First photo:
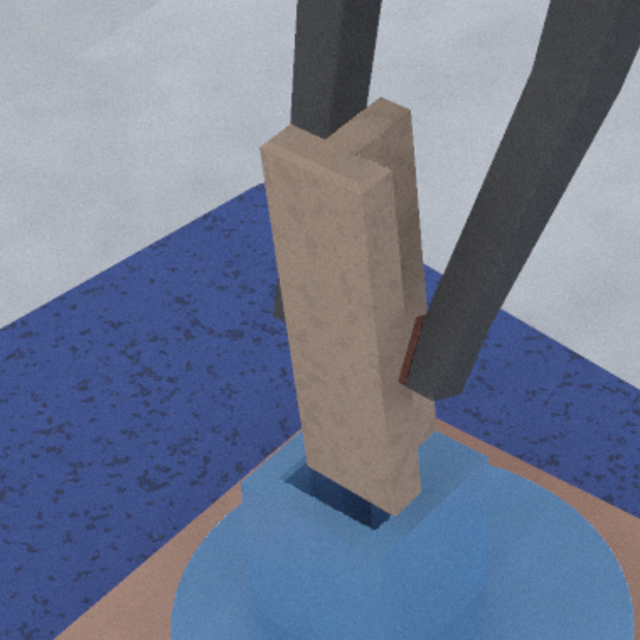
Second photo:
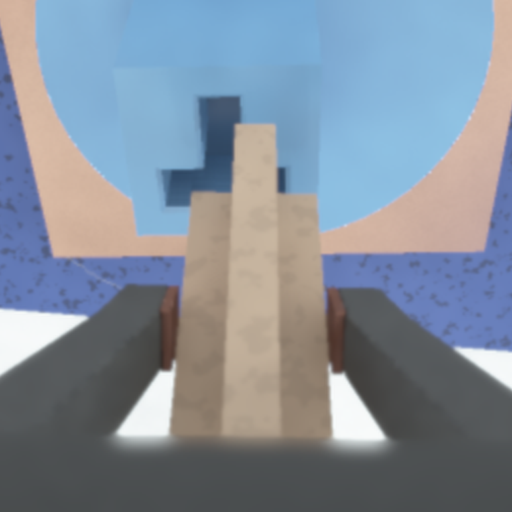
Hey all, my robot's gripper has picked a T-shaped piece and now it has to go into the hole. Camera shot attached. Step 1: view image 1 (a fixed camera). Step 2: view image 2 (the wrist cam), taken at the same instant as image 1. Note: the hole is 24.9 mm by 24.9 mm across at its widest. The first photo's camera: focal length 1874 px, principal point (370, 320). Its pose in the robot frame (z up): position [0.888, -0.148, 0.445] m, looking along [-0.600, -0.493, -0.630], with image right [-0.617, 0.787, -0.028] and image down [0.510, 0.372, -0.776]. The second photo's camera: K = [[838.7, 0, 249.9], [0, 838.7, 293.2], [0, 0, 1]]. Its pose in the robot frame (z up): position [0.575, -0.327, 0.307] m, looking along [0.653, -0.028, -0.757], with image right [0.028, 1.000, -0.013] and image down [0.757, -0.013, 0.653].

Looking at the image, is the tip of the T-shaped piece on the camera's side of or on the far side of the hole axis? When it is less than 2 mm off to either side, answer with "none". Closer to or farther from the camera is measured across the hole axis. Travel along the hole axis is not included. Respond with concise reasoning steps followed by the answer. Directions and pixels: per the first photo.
The first photo: tip at (388, 460), hole at (365, 469)
The second photo: tip at (254, 174), hole at (222, 156)
Let g be the gap along the axis, d the offset away from the first photo's camera, and s the offset to the right in the first photo
s ≈ 5.0 mm
In the first photo it looks 1.8 mm out along the axis: 0.72 g + 0.69 d - 0.01 s = 1.8
In the second photo it looks 2.8 mm out along the axis: 0.52 g - 0.59 d - 0.61 s = 2.8
Solving: g = 6.5 mm, d = -4.1 mm
So: Camera's side
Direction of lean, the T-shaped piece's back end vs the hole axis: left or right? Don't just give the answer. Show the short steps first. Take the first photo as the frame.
Tip at (388, 460)
50 mm back along its center line: (369, 284)
If it were straight, that would be at (382, 273)
The difference has a component of 13.7 px left
At about 5.14 px/mm, that's 13.7 / 5.14 = 2.7 mm
Its back end leans asin(2.7 / 50) = 3° that way, so its tip points right
So: Left
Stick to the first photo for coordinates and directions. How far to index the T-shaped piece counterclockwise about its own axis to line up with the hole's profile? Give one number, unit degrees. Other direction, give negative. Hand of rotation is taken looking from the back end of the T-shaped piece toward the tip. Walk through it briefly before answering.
Across its tip, its midline runs from (349, 438) to (428, 482)
Matched to the hole, that would run from (348, 439) to (429, 481)
So it's rolled about 2° clockwise
So: 2
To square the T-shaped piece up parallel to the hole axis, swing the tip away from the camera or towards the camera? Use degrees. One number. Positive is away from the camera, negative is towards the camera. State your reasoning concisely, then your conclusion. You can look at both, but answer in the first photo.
Tip at (388, 460)
50 mm back along its center line: (369, 284)
If it were straight, that would be at (382, 273)
The difference has a component of 9.8 px towards the camera
At about 3.15 px/mm, that's 9.8 / 3.15 = 3.1 mm
Its back end leans asin(3.1 / 50) = 4° that way, so its tip points away from the camera
So: -4
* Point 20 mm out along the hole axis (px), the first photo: (362, 400)
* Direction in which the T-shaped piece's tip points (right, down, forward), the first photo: [0.08, 0.73, 0.68]
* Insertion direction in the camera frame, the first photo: [0.03, 0.78, 0.63]
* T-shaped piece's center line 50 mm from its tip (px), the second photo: (251, 379)
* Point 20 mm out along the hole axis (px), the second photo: (217, 215)
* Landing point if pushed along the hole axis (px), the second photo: (255, 156)
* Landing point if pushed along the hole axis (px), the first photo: (388, 482)
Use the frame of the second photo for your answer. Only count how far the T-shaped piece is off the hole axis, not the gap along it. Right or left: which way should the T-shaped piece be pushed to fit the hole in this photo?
It should be pushed to the left.
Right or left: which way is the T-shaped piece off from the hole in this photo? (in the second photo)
It's off to the right.
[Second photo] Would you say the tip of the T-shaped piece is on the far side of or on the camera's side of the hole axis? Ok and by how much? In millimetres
Camera's side, 0.5 mm
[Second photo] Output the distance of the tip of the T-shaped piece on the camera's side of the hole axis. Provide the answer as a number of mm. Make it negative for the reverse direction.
0.5
